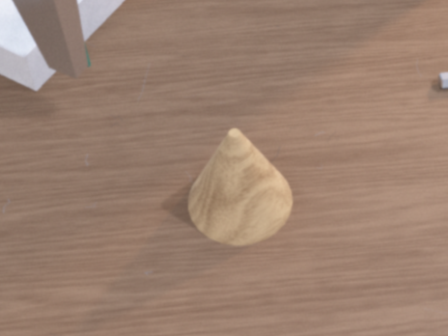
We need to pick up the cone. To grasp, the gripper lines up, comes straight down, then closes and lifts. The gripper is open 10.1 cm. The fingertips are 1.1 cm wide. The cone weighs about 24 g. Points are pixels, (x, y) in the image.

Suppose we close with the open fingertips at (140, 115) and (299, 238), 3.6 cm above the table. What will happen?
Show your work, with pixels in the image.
Way in: clear.
The fingers overlap it by 0.3 cm from their tips.
They meet a corner or a slope.
That's too steep for friction to hold.
Answer: It slips out as the fingers close.
